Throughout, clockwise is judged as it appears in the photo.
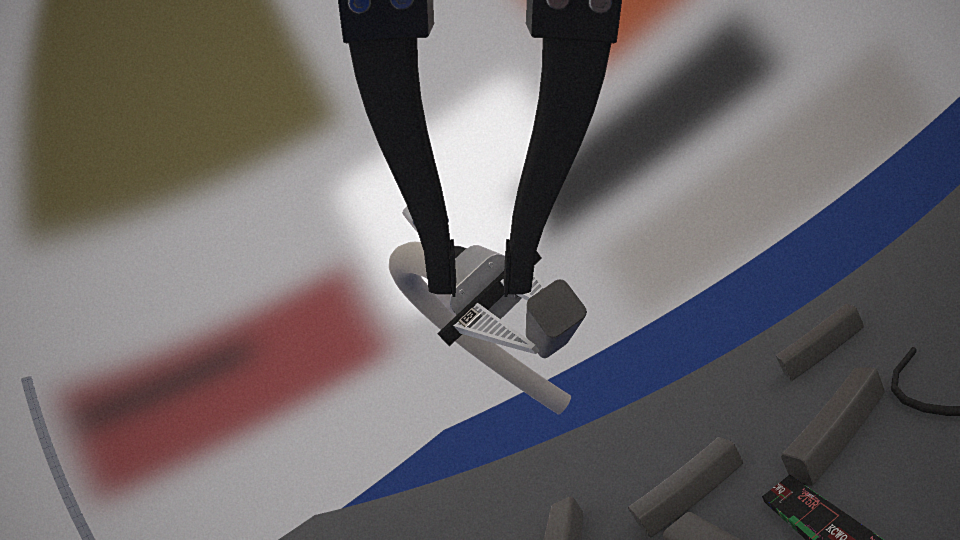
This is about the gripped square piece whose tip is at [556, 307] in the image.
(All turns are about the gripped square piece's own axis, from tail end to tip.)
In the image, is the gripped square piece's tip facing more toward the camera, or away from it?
Toward
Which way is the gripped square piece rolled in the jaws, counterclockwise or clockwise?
Clockwise
